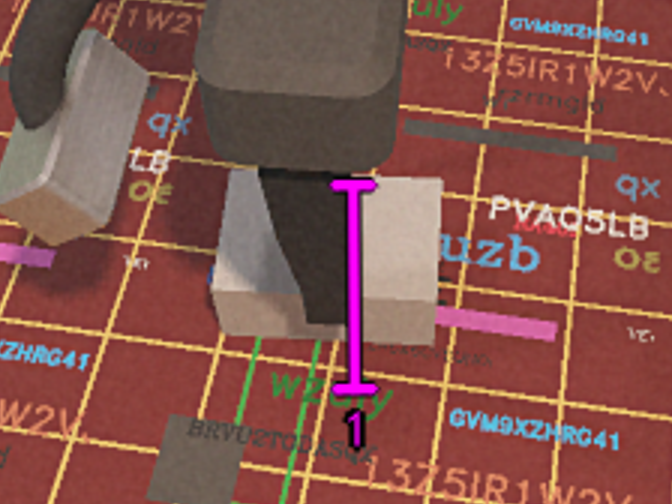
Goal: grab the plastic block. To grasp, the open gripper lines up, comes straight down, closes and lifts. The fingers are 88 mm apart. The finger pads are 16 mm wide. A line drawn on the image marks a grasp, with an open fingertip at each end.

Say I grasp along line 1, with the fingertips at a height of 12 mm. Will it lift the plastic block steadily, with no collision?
Yes.
